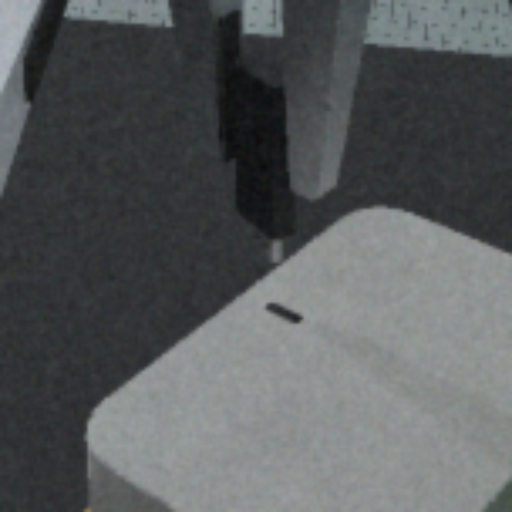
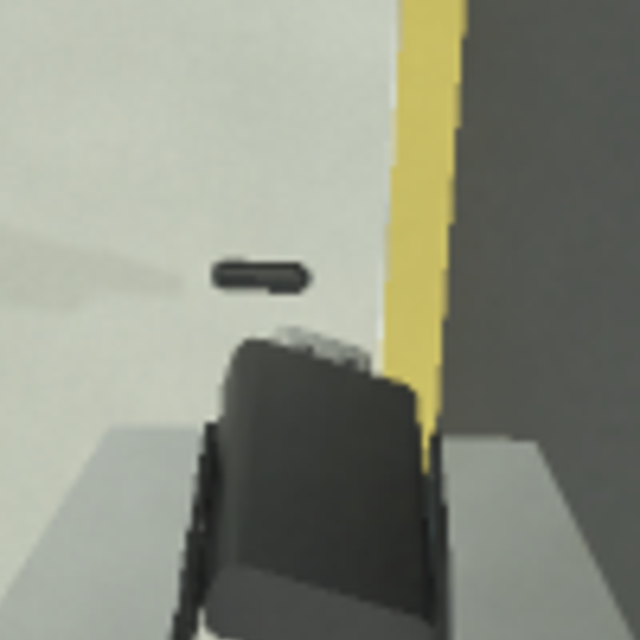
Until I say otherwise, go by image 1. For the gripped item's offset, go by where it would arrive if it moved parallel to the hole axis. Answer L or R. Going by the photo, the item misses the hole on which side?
L
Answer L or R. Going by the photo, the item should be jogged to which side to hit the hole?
R
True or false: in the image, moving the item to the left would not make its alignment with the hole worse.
False
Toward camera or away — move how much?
4 mm toward the camera.
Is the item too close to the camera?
No.
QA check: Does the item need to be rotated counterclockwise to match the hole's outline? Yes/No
Yes
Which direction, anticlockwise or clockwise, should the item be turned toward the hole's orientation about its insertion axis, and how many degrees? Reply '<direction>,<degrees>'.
anticlockwise,17.3
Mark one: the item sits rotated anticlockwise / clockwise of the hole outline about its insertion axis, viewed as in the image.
clockwise
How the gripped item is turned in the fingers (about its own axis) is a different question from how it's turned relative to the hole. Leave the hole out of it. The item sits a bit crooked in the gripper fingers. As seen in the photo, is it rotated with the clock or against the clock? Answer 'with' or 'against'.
with
